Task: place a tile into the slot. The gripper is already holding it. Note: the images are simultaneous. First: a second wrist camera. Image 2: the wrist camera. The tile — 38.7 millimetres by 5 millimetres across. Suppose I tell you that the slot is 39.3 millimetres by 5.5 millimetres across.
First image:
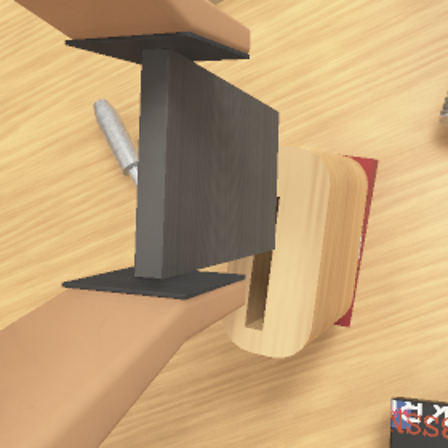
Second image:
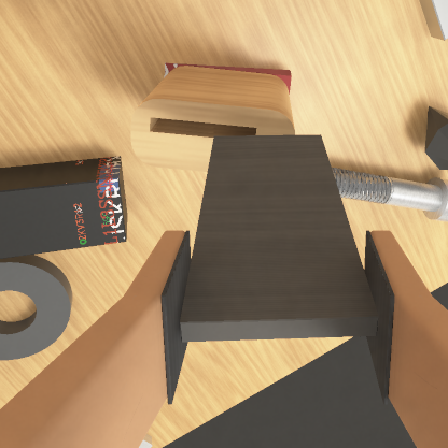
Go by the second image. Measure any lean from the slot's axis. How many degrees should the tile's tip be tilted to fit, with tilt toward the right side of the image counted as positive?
2.3°
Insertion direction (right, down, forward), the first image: [0.40, 0.01, 0.92]
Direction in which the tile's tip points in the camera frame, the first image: [0.33, 0.04, 0.94]
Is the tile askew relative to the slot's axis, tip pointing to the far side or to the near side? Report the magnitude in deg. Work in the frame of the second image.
Near side, 3.9°
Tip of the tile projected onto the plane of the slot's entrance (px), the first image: (273, 180)
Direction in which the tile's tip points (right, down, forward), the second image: [-0.04, -0.37, 0.93]
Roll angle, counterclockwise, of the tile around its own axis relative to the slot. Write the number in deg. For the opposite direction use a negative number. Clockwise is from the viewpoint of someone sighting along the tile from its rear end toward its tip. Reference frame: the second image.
6.2
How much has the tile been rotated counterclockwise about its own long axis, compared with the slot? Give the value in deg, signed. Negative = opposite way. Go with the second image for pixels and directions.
6.2
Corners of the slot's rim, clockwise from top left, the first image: (261, 194), (279, 196), (262, 331), (244, 327)
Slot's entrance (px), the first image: (262, 262)
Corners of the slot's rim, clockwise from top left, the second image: (150, 117), (256, 127), (255, 141), (149, 131)
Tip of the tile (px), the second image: (267, 141)
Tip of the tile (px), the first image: (268, 180)
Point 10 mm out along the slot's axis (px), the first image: (251, 265)
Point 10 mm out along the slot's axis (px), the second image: (199, 138)
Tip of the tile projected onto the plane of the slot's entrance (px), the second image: (267, 136)
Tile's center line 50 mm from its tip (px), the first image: (220, 173)
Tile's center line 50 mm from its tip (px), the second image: (272, 214)
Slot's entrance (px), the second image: (203, 129)
